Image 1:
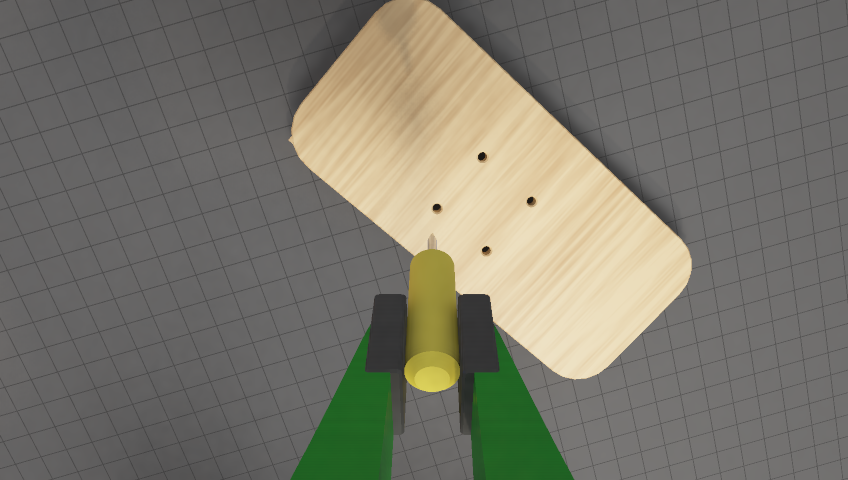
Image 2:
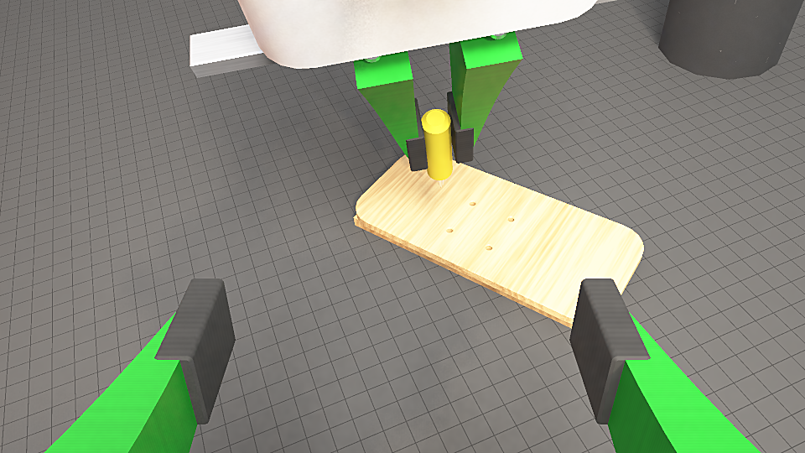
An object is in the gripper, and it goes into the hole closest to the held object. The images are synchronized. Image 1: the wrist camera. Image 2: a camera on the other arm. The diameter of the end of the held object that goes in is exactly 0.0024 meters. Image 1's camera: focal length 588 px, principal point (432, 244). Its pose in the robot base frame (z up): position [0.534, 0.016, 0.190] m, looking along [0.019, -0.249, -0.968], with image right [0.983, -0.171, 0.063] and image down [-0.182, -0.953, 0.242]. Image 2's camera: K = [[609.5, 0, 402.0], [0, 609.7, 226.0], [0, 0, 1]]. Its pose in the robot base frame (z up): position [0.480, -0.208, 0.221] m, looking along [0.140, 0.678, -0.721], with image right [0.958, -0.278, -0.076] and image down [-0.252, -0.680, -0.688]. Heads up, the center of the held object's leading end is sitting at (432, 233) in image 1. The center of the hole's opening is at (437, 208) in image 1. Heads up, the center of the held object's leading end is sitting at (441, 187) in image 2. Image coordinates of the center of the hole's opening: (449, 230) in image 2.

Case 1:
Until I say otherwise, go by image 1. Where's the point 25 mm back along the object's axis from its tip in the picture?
(432, 291)
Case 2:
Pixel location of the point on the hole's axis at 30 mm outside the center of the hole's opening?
(445, 229)
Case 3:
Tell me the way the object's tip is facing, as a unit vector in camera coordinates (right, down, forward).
[0.00, -0.54, 0.84]
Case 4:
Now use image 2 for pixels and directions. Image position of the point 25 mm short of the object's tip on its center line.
(438, 157)
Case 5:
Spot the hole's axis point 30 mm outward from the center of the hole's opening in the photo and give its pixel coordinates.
(448, 183)
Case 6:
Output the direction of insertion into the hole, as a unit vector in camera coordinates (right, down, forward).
[0.08, 0.69, 0.72]
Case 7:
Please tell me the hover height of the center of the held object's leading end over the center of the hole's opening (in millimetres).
29 mm
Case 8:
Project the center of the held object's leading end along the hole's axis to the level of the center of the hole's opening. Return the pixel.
(443, 232)
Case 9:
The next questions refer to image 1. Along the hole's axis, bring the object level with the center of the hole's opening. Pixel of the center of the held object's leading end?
(426, 212)
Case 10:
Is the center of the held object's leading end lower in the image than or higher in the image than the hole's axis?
Lower
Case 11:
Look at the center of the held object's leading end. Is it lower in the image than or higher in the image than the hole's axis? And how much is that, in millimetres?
Lower, 1 mm
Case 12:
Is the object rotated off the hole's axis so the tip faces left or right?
Right
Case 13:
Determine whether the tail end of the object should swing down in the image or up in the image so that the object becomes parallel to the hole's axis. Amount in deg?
Up, 19 degrees
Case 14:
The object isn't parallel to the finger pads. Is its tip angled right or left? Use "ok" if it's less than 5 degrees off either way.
ok
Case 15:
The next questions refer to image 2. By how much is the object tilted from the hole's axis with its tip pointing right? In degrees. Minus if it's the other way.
+1
